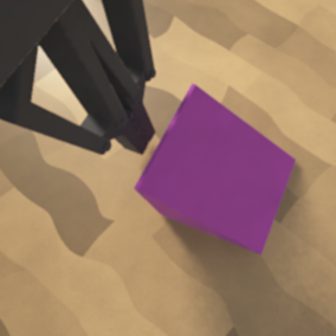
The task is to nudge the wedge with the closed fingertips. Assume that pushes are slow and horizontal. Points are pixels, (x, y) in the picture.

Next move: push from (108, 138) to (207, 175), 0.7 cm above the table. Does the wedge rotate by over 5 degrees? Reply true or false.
false
